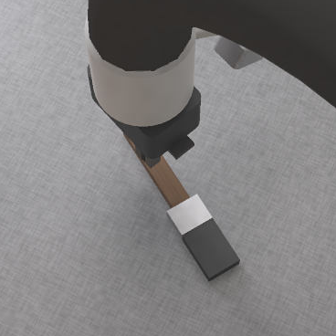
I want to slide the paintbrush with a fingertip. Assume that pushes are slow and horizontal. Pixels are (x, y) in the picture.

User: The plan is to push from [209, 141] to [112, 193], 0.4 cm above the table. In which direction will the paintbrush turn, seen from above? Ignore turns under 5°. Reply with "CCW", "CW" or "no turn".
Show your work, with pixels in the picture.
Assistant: In the picture, it goes mostly left.
The center of mass is at [180, 203].
The push's line passes above the center of mass.
Pushing left, above the center of mass, turns it counterclockwise.
Answer: CCW
